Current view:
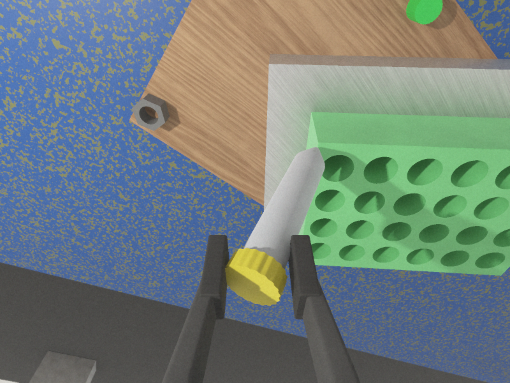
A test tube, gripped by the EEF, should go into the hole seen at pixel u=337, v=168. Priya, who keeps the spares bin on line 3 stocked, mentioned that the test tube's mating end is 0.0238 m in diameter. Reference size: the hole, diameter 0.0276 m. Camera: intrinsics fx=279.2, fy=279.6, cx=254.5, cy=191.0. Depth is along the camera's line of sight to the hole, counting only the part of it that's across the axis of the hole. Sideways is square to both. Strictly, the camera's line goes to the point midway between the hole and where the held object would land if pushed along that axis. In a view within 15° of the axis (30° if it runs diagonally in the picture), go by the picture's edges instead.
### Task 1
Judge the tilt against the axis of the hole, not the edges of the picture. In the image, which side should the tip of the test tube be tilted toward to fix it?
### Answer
Left
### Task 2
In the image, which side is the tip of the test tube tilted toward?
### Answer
Right
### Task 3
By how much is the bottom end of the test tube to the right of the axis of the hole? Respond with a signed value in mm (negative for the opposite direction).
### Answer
-13.0
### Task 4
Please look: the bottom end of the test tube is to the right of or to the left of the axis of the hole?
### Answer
Left
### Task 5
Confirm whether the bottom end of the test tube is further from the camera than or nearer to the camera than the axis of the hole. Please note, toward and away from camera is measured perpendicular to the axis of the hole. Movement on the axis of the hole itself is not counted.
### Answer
Nearer
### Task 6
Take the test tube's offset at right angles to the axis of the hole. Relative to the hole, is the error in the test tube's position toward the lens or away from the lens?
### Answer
Toward the lens
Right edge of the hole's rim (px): (353, 164)
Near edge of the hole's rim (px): (334, 155)
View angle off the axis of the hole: 35.9°
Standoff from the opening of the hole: 4.8 mm
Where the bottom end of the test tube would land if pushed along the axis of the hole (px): (315, 147)
